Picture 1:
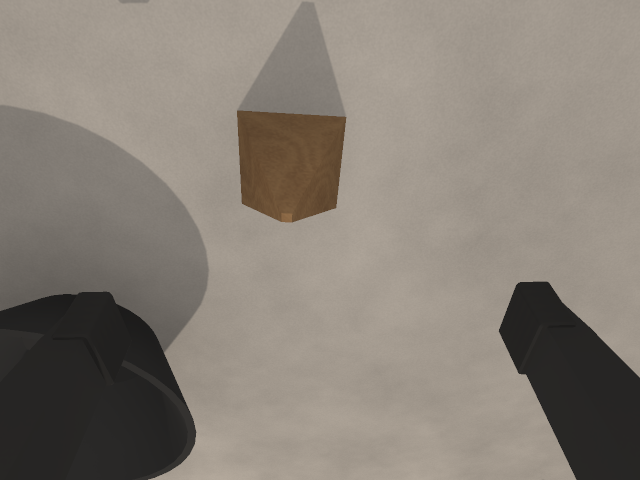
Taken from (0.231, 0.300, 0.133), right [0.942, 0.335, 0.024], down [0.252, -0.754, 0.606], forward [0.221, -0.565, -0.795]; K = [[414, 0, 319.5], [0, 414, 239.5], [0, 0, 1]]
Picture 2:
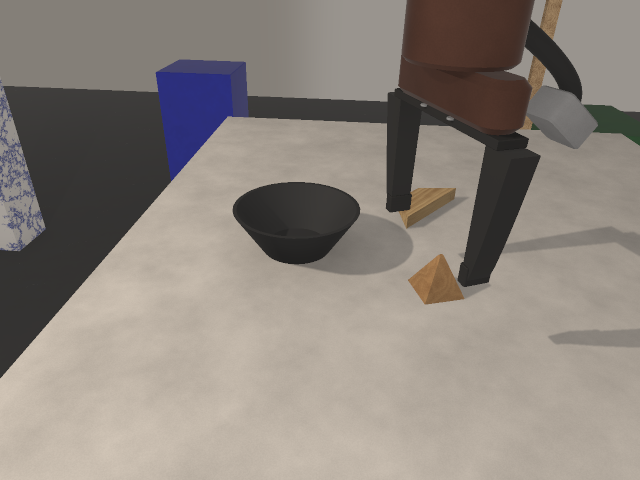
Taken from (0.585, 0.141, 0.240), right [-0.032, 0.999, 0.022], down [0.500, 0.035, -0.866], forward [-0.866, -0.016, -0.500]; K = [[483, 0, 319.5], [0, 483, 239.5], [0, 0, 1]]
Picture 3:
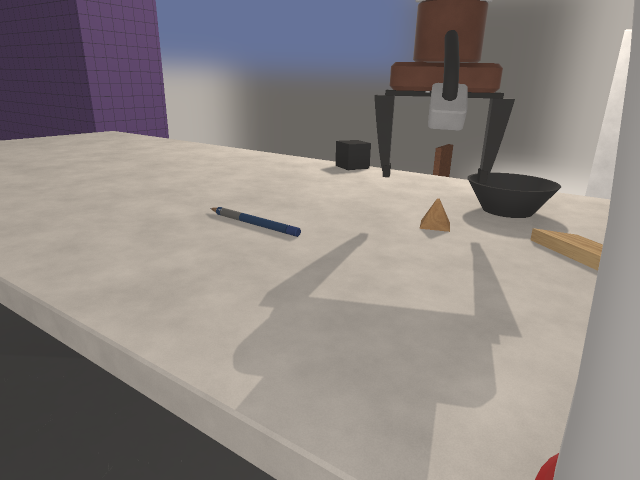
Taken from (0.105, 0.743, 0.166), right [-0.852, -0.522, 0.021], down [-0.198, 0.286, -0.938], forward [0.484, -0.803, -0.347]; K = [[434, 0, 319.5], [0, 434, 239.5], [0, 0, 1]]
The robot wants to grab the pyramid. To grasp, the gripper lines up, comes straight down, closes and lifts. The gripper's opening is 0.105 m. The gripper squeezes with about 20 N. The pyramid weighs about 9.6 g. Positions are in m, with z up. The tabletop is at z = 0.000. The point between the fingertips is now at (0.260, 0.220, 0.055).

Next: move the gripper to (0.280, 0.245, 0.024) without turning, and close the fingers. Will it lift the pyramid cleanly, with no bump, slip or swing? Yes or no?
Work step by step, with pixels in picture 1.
Open fingertips: (233, 204) and (569, 197)
Their height above the table: 0.024 m
Way in: clear.
The fingers overlap it by 0.011 m from their tips.
Width at the pads: 0.012 m
Once gripped, the pads press on it about 25° from head-on.
Weight: about 9.6 g
Center of mass: (289, 176), 0.000 m horizontally from the middle of where it's gripped
The pads can hold that.
Answer: Yes

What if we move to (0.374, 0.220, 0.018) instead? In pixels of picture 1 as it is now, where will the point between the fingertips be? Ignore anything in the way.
(580, 305)

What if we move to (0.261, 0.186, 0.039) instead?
(285, 342)
